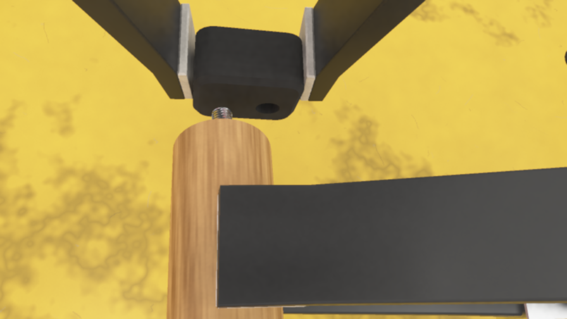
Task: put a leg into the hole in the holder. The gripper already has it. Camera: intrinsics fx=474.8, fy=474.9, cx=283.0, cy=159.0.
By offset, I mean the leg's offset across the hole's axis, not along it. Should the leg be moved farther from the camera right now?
Yes
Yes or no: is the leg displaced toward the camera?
Yes
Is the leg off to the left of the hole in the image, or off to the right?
It's off to the left.
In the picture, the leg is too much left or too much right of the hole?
Too much left
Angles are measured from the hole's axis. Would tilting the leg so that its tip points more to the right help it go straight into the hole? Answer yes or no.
yes
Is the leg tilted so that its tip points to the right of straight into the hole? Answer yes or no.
no
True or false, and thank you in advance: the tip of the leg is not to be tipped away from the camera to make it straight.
True
